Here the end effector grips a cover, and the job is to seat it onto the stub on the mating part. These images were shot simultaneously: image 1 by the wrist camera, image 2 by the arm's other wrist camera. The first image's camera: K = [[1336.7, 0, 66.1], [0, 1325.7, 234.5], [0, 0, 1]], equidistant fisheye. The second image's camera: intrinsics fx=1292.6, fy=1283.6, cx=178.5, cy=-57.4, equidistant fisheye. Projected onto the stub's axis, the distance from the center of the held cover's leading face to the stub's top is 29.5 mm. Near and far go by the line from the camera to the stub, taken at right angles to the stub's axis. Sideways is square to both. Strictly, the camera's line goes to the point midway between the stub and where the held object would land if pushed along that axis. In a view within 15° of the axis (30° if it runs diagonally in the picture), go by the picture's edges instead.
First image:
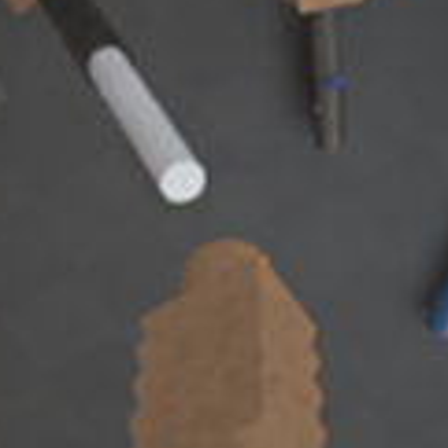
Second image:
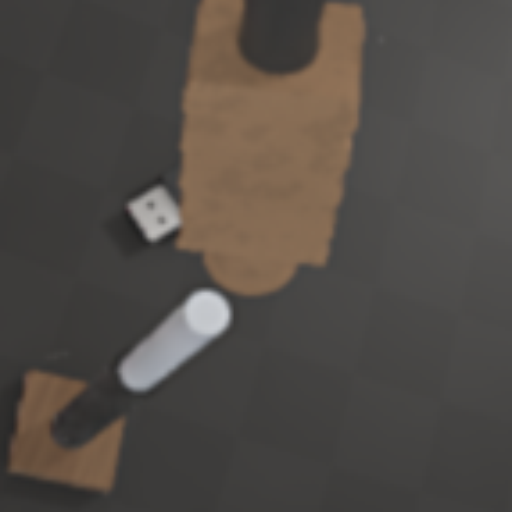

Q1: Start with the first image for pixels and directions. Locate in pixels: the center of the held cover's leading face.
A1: (228, 277)
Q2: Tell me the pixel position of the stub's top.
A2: (183, 181)
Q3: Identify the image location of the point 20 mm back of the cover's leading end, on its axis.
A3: (228, 357)
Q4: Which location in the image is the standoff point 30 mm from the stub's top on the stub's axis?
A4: (243, 275)
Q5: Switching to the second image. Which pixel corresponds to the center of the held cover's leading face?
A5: (250, 254)
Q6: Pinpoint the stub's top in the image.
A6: (207, 313)
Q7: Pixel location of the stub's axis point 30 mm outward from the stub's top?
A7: (264, 263)
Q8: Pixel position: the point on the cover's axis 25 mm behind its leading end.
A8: (264, 155)
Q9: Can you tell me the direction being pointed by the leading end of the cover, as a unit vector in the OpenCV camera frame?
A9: [-0.02, 0.69, 0.72]
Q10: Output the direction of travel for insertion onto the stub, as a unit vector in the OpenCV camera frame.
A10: [-0.25, 0.49, 0.83]
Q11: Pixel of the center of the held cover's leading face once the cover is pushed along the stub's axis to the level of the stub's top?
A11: (196, 305)
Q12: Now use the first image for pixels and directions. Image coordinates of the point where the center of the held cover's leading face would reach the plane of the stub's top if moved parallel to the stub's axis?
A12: (170, 185)
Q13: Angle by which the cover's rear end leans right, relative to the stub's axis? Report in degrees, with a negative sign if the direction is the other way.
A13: -16
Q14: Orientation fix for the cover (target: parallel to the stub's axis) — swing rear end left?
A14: no
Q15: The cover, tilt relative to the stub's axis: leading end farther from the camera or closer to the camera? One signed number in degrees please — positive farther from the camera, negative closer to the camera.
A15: +10
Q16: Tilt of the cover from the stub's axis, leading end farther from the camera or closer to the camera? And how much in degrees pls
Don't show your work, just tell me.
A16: 10° farther
